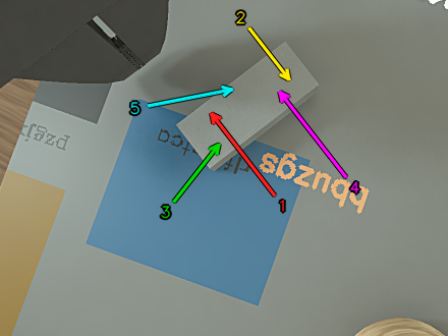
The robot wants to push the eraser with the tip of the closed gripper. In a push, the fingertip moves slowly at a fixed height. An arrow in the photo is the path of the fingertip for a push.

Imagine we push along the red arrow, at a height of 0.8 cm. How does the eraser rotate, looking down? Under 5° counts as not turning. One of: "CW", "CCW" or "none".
CW
